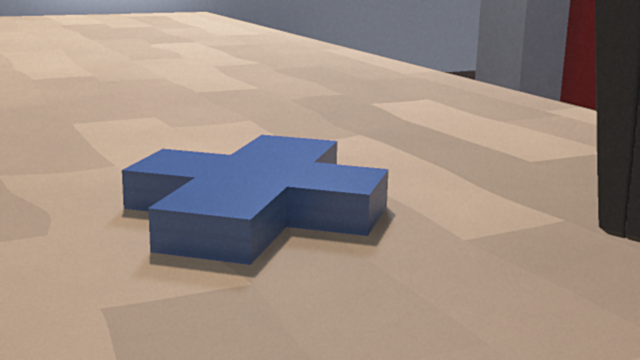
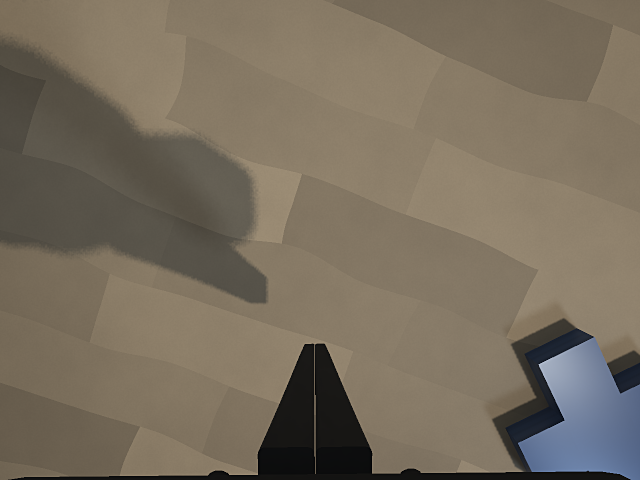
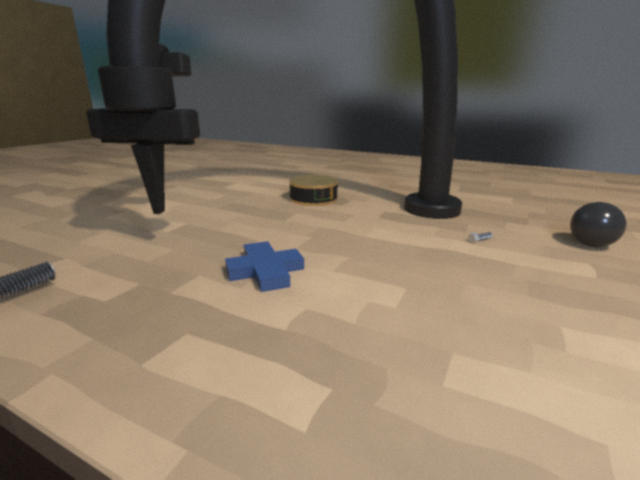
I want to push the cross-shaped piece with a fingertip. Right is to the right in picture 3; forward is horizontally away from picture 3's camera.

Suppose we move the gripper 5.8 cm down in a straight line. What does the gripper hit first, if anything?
The table
